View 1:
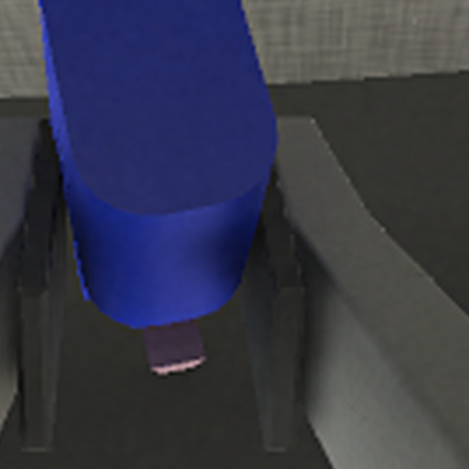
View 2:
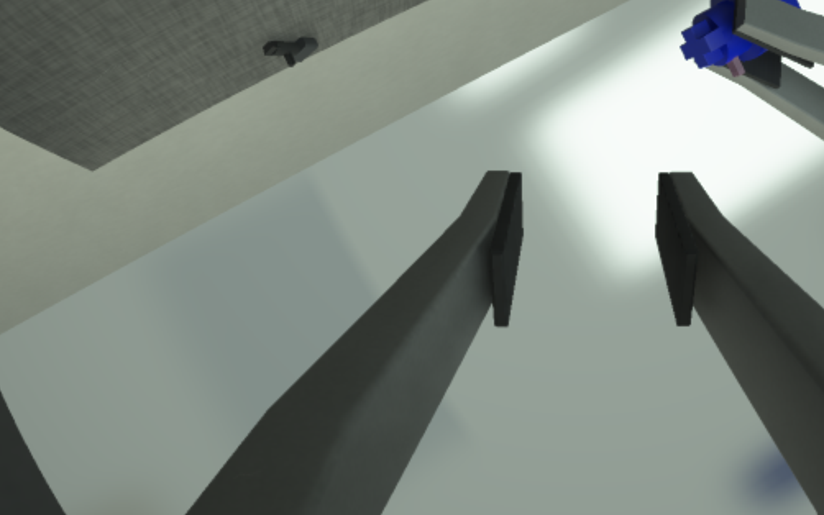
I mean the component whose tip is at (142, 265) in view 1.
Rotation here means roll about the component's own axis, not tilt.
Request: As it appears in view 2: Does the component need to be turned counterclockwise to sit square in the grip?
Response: yes

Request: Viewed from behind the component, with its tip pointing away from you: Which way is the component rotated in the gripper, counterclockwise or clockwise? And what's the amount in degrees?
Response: counterclockwise, 12 degrees

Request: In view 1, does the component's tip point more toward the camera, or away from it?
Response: away

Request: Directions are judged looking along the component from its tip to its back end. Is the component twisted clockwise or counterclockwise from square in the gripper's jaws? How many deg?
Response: clockwise, 12 degrees
